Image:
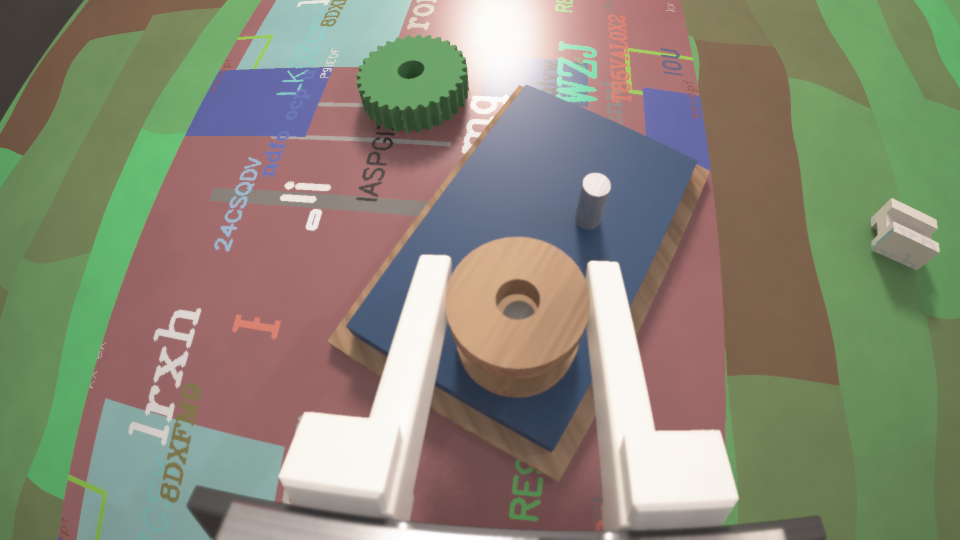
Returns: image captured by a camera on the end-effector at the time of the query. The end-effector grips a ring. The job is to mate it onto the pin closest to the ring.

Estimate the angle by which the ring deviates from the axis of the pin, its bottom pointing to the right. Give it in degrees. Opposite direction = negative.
0.9
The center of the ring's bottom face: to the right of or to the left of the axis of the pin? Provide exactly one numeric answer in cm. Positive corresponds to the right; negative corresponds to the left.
-0.1
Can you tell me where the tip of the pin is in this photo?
[519, 315]
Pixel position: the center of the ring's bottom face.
[517, 313]
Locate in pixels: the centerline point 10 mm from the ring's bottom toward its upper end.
[517, 299]
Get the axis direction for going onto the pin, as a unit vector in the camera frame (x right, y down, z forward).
[0.04, 0.43, 0.90]
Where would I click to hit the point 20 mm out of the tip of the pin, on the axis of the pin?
[521, 289]
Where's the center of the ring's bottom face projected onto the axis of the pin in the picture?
[519, 313]
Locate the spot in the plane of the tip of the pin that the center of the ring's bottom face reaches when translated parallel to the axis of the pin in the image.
[517, 315]
